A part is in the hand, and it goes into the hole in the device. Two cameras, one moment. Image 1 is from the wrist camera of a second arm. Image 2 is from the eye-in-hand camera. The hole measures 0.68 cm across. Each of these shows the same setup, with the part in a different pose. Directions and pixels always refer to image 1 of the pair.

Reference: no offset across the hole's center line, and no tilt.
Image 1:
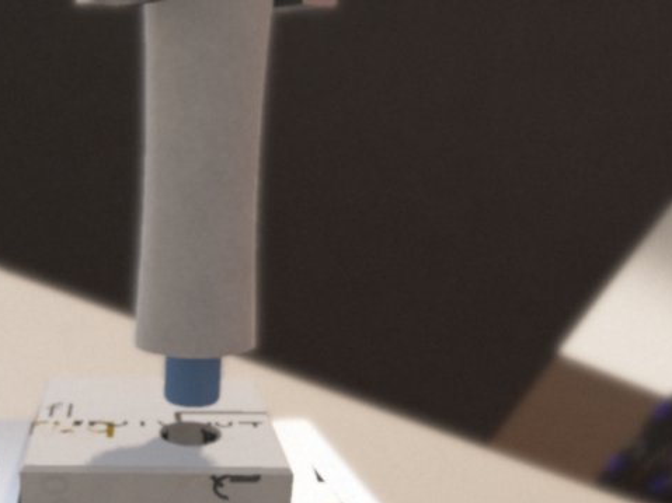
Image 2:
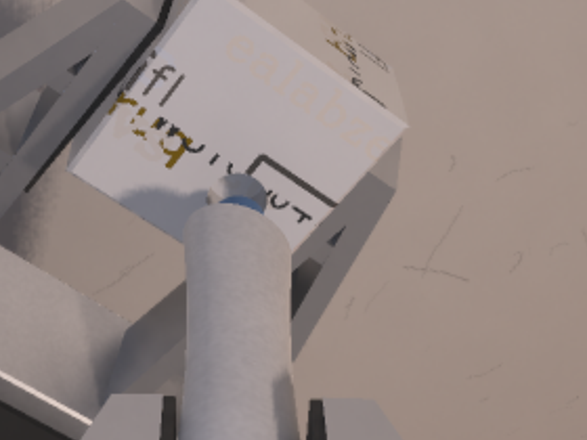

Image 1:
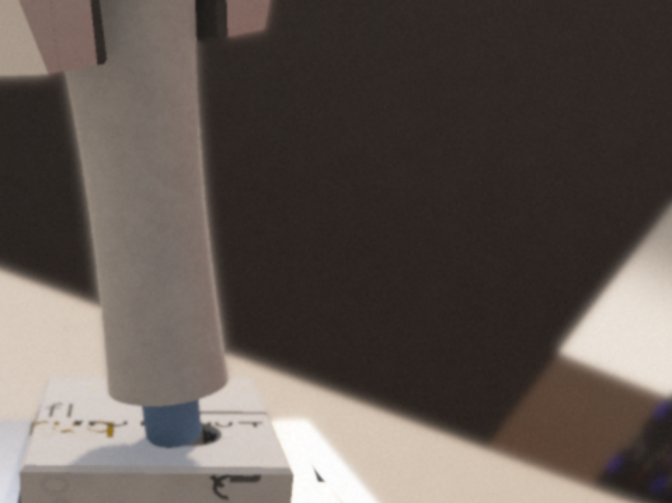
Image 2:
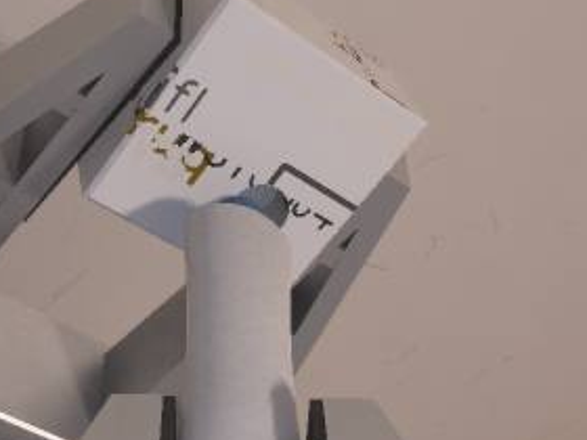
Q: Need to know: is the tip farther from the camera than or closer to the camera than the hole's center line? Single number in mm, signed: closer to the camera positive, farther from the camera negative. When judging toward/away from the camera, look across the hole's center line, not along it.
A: 2
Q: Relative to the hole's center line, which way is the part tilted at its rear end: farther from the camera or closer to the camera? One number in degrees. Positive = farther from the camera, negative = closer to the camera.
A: -6.5
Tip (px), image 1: (173, 434)

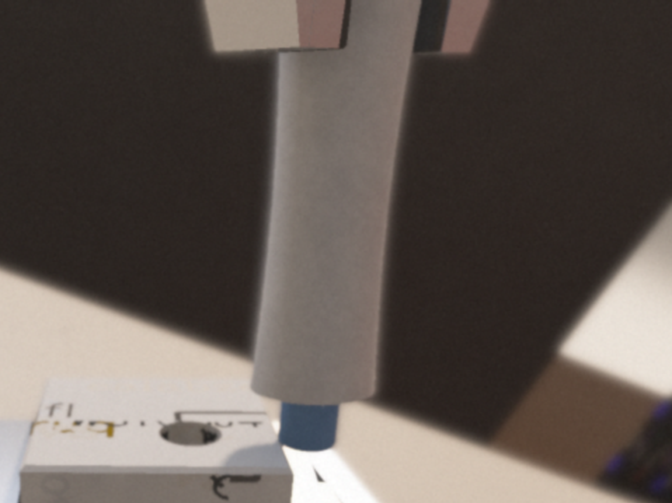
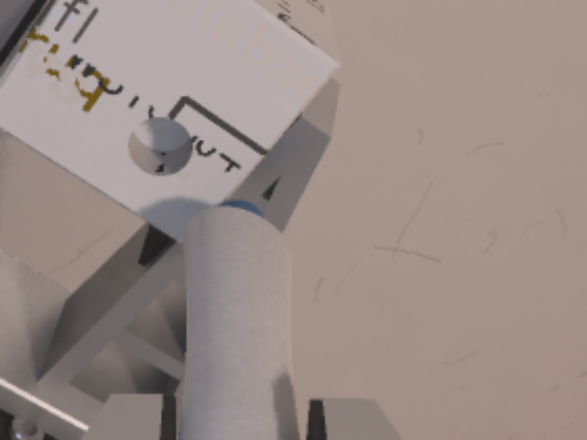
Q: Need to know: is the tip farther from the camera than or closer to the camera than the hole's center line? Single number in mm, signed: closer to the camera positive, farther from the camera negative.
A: 0
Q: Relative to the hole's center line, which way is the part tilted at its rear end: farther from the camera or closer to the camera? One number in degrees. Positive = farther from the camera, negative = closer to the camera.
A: 0.4
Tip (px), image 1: (306, 441)

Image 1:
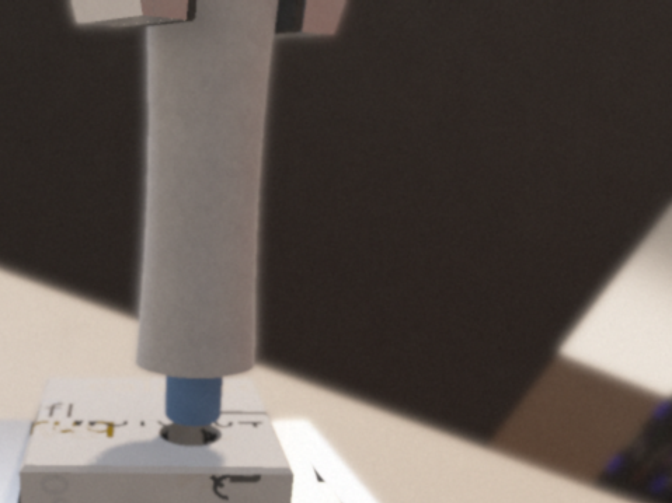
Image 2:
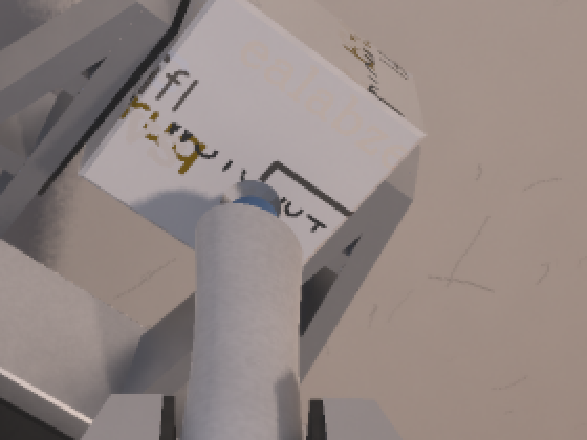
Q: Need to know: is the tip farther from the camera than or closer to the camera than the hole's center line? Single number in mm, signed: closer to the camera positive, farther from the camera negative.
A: 0
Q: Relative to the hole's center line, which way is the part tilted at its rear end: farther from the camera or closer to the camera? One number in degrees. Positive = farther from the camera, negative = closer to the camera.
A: -0.1
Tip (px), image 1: (192, 415)

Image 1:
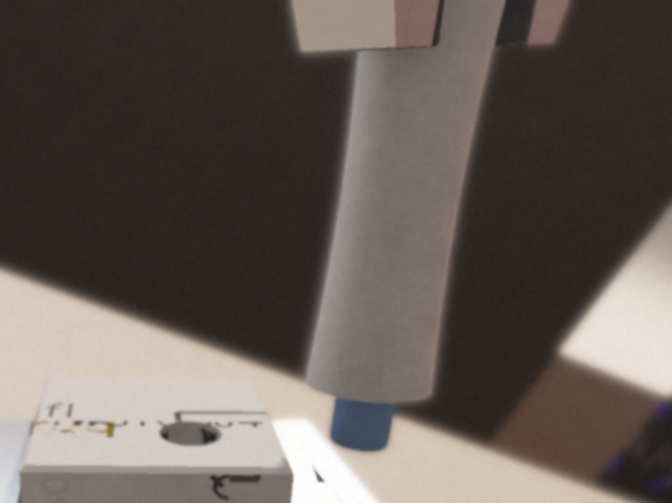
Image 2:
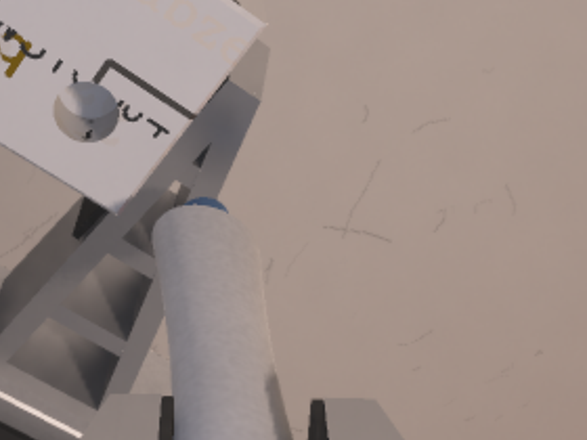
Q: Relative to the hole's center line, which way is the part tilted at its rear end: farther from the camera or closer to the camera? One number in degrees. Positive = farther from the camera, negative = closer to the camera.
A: 2.3
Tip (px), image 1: (358, 441)
